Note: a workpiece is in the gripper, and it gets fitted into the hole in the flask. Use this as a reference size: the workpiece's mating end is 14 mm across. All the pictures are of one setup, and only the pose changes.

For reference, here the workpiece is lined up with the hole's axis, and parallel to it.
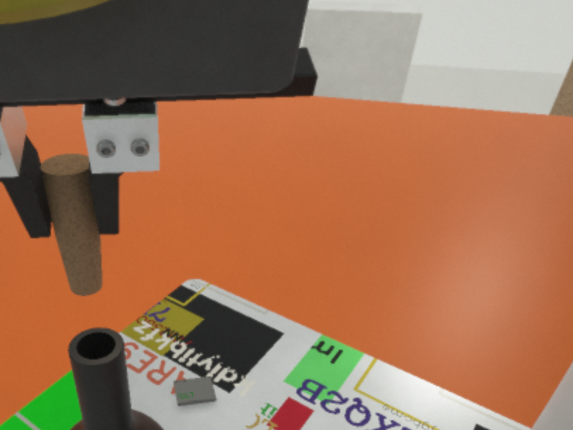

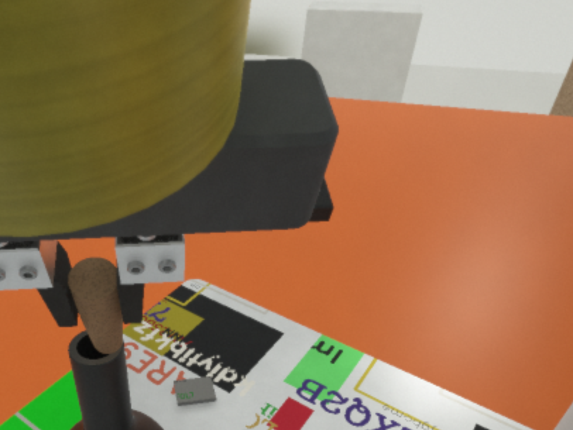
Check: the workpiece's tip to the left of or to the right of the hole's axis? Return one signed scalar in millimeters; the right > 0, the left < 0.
+4.6
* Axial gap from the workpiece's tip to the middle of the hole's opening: 2.4 mm
